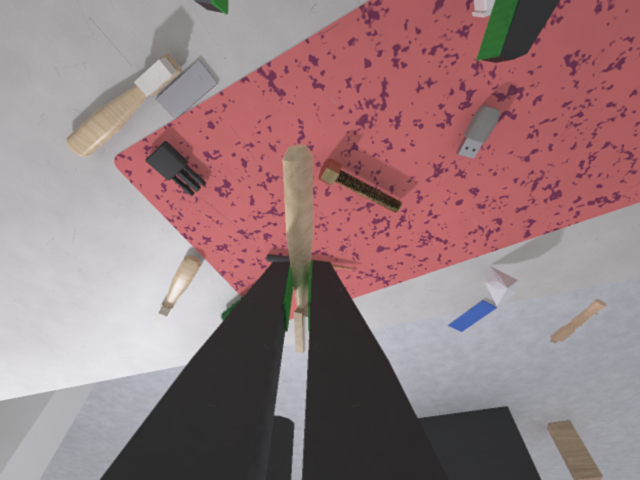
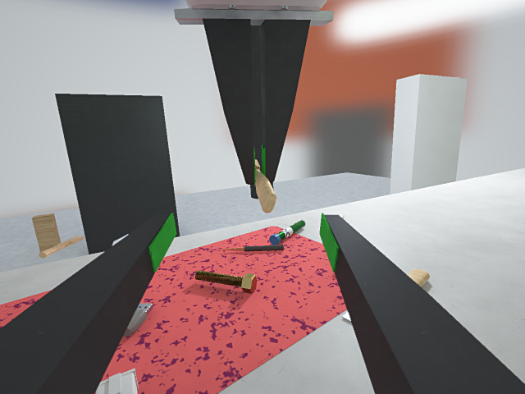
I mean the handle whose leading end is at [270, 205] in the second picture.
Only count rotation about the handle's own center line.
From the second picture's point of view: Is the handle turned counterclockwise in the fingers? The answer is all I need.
No
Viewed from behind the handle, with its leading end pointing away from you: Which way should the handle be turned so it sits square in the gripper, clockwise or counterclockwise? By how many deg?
Clockwise, 19 degrees
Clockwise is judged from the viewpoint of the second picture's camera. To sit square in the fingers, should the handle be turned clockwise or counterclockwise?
Counterclockwise
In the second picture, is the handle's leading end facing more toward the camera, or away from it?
Toward
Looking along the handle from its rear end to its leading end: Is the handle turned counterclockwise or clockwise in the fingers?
Counterclockwise
